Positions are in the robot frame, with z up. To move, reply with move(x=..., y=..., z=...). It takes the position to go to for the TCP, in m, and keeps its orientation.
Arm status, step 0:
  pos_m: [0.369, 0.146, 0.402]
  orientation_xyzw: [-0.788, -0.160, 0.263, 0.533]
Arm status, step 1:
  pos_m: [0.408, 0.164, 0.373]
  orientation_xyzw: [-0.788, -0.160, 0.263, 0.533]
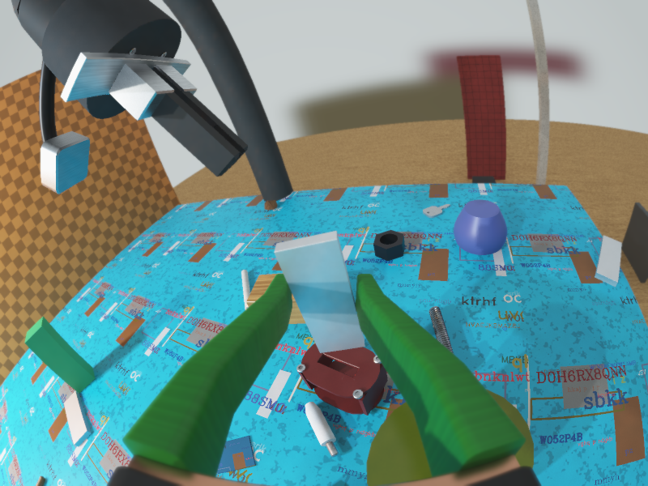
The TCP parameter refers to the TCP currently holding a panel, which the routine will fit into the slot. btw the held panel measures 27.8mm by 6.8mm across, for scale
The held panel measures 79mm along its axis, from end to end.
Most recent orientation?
[-0.788, -0.160, 0.263, 0.533]

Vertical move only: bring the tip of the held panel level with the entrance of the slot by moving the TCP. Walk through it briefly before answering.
Now at [0.408, 0.164, 0.373]
Move by [0.000, 0.000, -0.018]
x: 0.408 + 0.000 = 0.408
y: 0.164 + 0.000 = 0.164
z: 0.373 - 0.018 = 0.355
Answer: move(x=0.408, y=0.164, z=0.355)

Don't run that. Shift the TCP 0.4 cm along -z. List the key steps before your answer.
Now at [0.408, 0.164, 0.373]
Move by [0.000, 0.000, -0.004]
x: 0.408 + 0.000 = 0.408
y: 0.164 + 0.000 = 0.164
z: 0.373 - 0.004 = 0.369
Answer: move(x=0.408, y=0.164, z=0.369)
